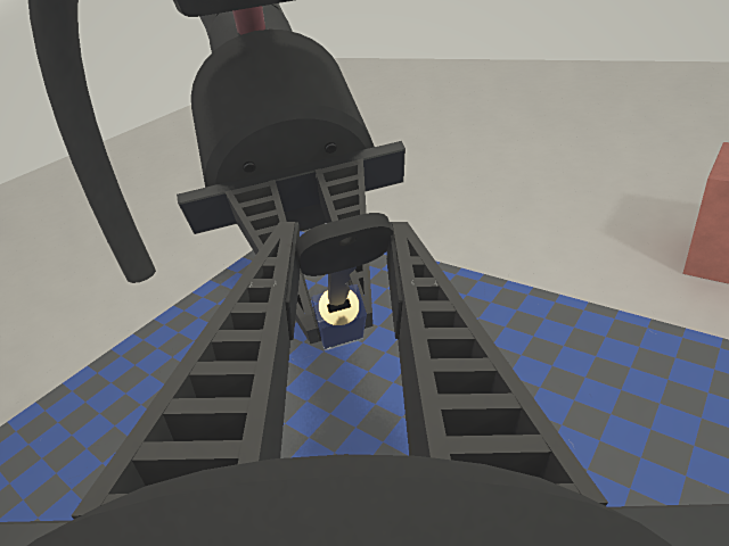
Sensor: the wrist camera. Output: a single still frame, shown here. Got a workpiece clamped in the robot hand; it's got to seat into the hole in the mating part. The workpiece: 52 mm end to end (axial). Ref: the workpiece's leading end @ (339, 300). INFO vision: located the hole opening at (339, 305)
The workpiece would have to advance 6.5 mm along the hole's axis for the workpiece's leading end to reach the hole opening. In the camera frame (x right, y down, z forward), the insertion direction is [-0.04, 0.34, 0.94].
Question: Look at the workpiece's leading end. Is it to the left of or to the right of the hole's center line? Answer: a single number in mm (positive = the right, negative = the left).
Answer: 0
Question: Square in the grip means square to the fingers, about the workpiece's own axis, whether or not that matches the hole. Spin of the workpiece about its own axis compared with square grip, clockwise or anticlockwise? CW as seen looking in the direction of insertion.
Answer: Anticlockwise
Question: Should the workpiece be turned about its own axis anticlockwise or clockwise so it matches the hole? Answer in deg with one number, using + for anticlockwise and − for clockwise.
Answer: -1
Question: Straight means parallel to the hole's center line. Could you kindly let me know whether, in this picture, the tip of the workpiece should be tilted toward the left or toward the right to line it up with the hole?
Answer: The tip should be tilted toward the right.
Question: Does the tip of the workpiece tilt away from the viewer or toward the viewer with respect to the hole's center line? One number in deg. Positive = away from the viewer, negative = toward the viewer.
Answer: -1
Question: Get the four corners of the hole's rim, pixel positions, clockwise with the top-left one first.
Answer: (326, 304), (348, 298), (351, 307), (329, 313)
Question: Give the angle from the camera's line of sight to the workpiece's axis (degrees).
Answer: 17°
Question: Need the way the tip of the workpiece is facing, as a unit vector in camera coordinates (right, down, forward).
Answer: [-0.08, 0.35, 0.93]
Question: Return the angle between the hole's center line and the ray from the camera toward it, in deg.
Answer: 16°
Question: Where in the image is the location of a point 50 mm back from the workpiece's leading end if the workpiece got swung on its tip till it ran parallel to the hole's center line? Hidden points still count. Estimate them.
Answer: (336, 231)
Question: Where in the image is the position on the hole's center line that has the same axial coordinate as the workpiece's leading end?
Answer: (338, 299)
